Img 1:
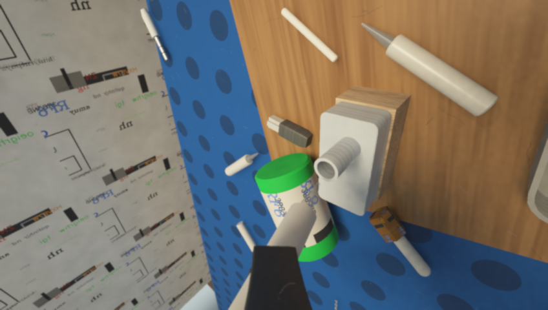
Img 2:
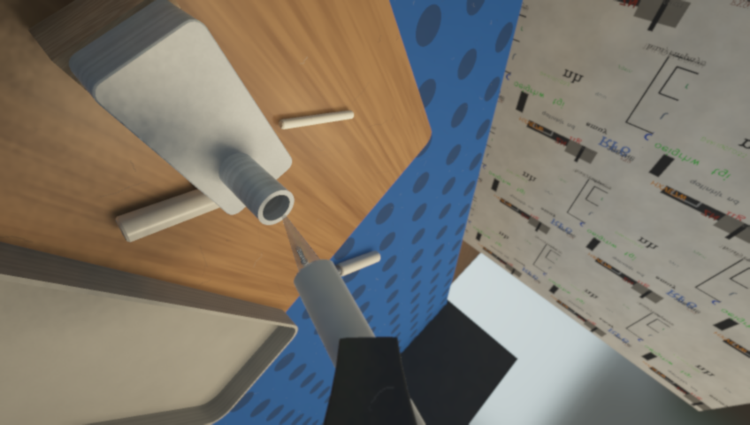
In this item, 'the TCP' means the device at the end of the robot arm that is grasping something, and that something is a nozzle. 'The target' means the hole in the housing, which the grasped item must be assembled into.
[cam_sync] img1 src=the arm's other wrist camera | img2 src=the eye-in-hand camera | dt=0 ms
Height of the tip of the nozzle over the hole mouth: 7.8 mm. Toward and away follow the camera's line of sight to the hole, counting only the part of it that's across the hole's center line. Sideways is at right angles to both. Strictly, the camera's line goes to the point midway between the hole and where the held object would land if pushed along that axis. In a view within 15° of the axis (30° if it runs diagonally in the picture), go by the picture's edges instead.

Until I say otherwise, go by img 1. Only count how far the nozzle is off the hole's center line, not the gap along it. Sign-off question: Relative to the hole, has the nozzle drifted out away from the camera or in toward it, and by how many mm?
Out away from the camera, 2.8 mm
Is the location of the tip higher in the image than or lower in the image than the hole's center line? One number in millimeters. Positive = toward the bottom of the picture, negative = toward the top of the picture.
2.5
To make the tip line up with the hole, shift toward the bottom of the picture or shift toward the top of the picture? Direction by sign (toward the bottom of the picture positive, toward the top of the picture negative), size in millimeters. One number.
-2.5
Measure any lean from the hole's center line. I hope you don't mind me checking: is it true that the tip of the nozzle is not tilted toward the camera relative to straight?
Yes
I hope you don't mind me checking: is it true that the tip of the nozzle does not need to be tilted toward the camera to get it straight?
No
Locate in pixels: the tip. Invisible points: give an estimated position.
(318, 183)
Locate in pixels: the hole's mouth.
(325, 170)
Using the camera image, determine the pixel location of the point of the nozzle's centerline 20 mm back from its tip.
(305, 208)
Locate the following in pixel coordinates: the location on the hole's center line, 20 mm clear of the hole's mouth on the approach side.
(304, 190)
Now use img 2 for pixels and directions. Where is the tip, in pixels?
(283, 216)
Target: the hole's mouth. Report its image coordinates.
(276, 207)
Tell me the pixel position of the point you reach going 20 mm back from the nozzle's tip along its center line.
(308, 263)
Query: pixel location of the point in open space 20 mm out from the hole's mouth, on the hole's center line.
(311, 241)
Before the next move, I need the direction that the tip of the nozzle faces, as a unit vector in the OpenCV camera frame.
[-0.51, -0.72, 0.47]
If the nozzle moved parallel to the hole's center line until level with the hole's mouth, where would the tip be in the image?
(270, 203)
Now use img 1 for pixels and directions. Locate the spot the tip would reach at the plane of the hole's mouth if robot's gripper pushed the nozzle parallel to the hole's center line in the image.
(326, 176)
